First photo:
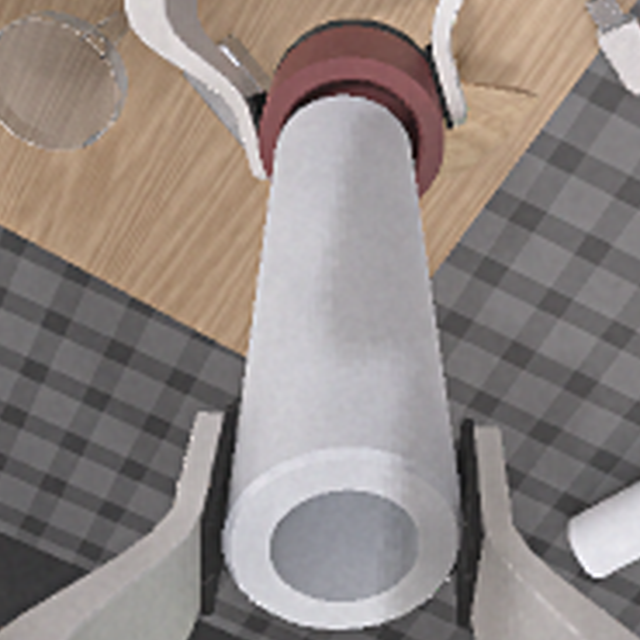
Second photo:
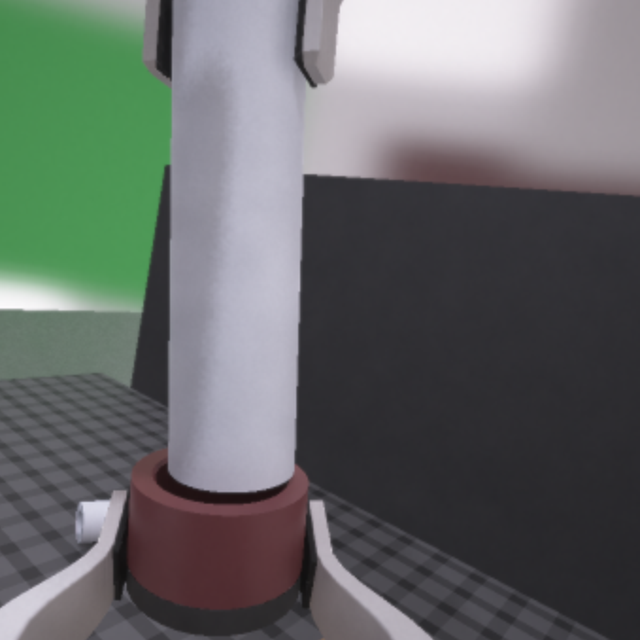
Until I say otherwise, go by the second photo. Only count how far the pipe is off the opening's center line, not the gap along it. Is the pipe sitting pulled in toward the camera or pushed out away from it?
Pushed out away from the camera, 2.3 mm.
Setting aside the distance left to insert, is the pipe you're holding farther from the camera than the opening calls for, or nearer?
Farther
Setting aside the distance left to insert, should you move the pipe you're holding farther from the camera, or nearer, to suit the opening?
Nearer
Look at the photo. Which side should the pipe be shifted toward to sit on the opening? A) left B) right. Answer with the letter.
A
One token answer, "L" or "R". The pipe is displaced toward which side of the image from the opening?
R
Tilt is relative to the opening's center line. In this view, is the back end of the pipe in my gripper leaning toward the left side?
Yes
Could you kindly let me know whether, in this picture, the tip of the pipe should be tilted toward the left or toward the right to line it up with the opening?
The tip should be tilted toward the left.
